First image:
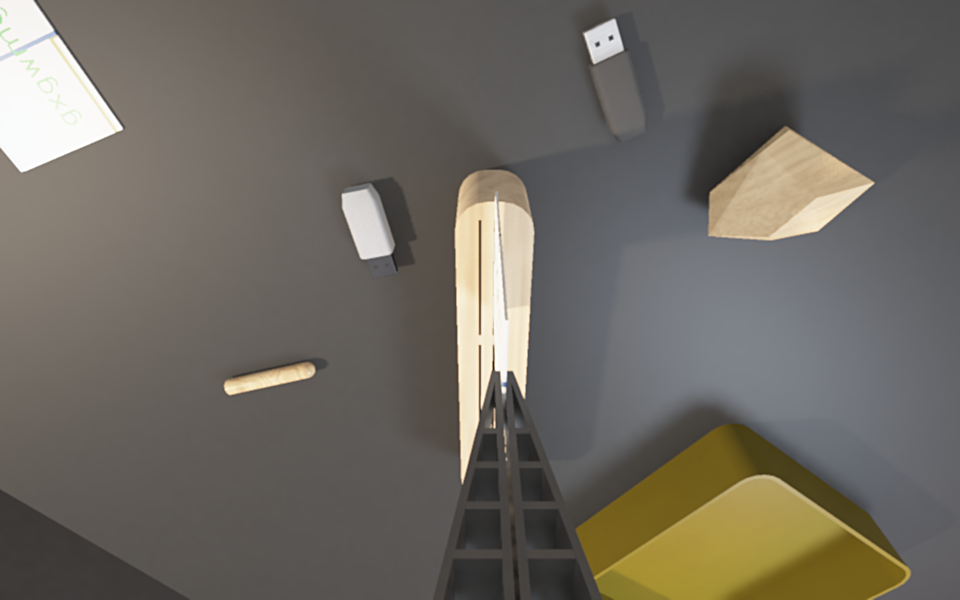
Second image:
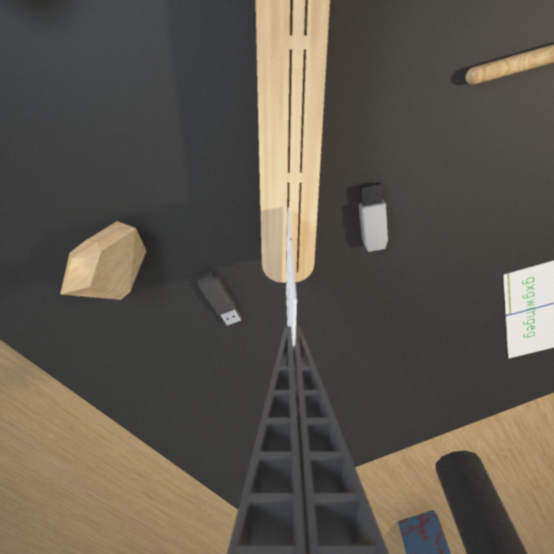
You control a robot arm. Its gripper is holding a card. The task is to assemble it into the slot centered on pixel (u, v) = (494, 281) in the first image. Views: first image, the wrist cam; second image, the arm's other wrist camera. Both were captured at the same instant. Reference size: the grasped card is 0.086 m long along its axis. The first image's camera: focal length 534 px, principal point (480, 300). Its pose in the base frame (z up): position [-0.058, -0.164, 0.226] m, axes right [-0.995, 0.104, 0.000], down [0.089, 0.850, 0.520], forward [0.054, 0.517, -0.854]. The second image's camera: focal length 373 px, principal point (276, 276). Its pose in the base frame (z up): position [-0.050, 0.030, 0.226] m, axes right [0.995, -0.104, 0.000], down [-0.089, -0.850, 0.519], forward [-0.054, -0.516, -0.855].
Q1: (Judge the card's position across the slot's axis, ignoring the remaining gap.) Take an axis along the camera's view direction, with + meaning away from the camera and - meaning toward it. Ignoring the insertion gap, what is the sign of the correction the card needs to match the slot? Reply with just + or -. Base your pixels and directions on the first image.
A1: +
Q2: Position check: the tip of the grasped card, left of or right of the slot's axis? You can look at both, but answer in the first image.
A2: Right
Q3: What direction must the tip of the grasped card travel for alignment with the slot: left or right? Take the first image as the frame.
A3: Left
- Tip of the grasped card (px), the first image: (495, 257)
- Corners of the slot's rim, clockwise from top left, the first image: (494, 222), (497, 222), (495, 333), (492, 333)
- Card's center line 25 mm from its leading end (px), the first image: (497, 288)
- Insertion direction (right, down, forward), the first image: [0.00, -0.52, 0.85]
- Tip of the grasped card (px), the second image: (287, 252)
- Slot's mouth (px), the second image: (287, 230)
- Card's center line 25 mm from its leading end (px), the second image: (288, 275)
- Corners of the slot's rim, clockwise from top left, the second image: (287, 184), (289, 184), (288, 270), (286, 270)
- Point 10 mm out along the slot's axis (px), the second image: (288, 238)
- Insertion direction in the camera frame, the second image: [0.00, -0.52, 0.85]
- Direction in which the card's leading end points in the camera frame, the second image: [0.00, -0.52, 0.85]
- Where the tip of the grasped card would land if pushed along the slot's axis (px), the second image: (287, 250)
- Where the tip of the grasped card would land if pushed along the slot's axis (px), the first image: (495, 253)
